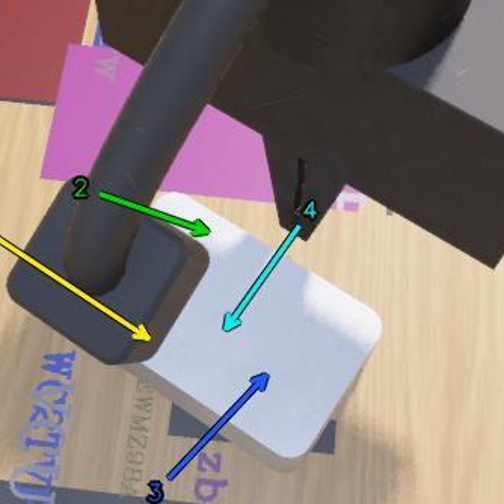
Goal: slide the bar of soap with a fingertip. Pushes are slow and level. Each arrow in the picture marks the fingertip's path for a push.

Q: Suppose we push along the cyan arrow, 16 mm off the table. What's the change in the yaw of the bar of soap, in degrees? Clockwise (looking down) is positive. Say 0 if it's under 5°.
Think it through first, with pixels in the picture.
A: The push goes from (298, 227) to (226, 328).
In the picture, it goes mostly down.
The center of mass is at (228, 329).
The push's line passes through the center of mass.
Pushing down, through the center of mass, slides it with almost no turn.
Answer: 0
